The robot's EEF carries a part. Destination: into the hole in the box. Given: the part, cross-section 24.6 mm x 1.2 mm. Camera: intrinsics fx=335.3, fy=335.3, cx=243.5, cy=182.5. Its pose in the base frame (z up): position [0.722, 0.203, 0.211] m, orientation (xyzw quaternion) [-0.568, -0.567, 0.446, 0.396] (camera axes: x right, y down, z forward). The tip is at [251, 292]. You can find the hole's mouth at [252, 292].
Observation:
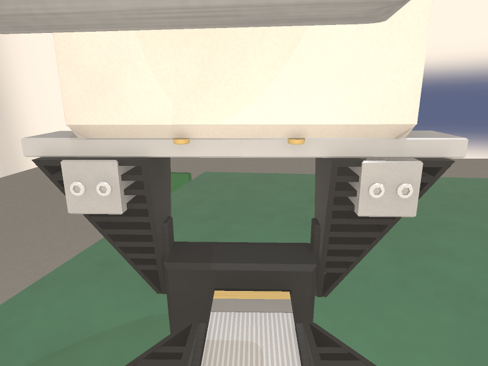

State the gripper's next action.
It's lined up and straight, so guide it straight in.
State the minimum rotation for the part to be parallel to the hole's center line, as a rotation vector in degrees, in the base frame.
[0, 0, -1]
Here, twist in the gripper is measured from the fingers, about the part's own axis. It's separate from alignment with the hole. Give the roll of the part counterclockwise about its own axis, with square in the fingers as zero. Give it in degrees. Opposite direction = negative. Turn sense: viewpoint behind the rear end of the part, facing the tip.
0.0
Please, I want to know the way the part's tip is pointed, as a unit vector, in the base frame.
[-1.00, -0.01, 0.02]
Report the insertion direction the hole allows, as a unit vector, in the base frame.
[-1.00, 0.00, 0.02]
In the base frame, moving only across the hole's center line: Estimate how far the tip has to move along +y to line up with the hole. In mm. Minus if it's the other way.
0.2
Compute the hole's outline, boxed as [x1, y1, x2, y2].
[214, 289, 291, 295]
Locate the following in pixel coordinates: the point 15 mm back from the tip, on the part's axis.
[251, 325]
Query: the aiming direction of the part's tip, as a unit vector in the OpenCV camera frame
[0.03, -0.31, 0.95]
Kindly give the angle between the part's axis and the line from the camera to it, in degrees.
36.3
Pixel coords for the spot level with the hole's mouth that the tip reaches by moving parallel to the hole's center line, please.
[251, 291]
